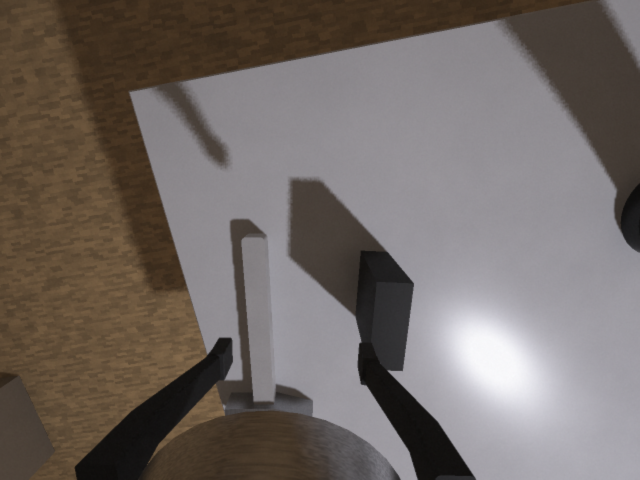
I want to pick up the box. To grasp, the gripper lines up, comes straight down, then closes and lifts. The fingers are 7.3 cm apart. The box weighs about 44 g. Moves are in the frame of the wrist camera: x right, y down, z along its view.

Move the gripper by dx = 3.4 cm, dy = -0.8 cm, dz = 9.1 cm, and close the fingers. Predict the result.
A finger hits the box on the way in.

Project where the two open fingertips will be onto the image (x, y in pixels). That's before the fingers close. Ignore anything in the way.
[300, 302] and [382, 305]

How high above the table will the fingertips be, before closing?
4.7 cm

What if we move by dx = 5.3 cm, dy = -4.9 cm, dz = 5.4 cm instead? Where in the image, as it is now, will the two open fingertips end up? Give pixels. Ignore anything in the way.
[323, 259] and [418, 263]

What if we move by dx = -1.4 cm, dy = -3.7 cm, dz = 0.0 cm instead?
[208, 286] and [333, 291]
